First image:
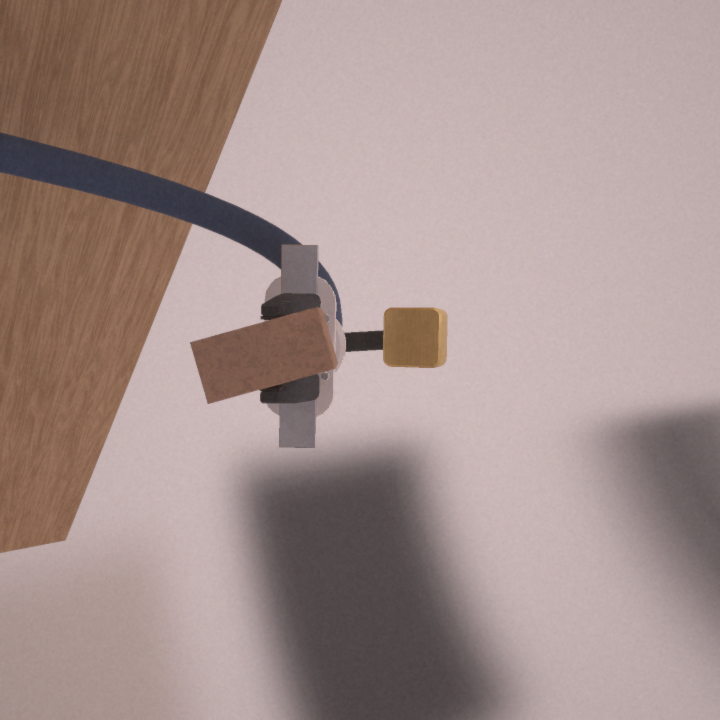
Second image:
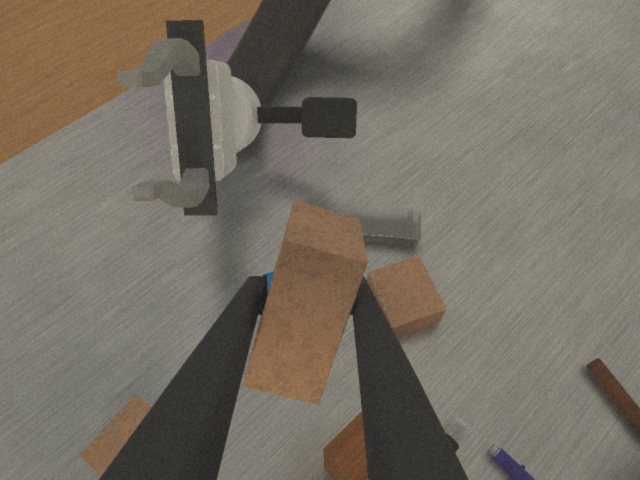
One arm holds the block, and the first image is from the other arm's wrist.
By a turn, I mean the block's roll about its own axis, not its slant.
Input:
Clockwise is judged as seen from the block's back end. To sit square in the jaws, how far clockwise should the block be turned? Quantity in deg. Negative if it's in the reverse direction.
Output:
-17
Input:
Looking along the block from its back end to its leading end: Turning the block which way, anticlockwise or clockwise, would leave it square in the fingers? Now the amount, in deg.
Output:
Anticlockwise, 17 deg
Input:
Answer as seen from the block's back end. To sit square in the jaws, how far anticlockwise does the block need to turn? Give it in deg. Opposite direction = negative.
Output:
17
